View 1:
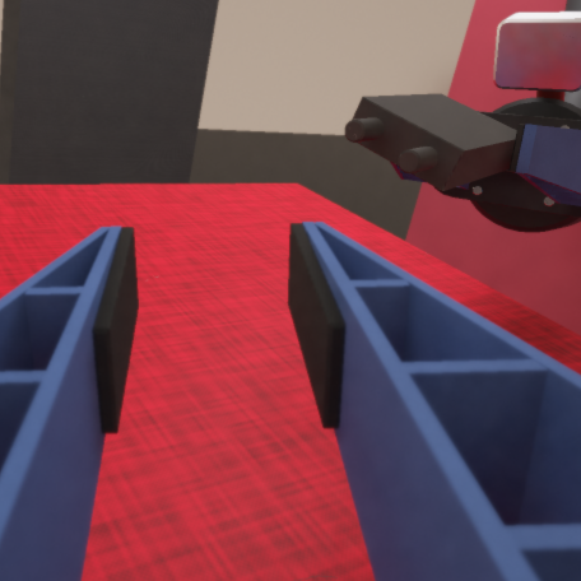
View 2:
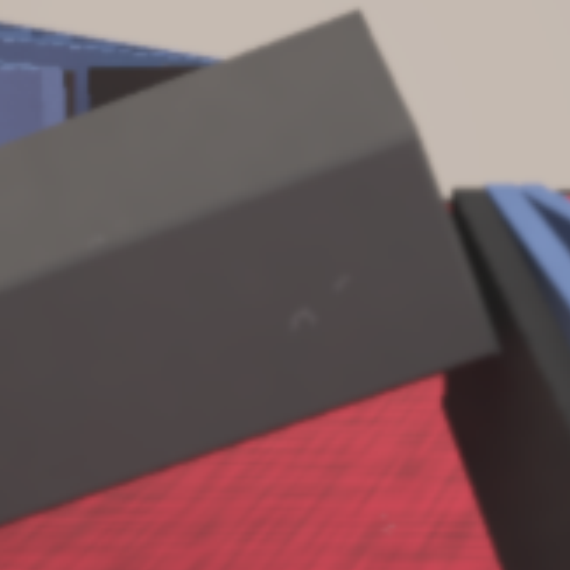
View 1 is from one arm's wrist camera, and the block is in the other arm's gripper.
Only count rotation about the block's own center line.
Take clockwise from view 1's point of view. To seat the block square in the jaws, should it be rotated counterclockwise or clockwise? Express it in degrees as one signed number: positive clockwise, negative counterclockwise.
-20

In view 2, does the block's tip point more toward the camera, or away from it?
Away

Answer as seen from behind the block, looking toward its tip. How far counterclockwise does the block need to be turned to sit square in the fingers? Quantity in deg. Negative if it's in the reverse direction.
-20
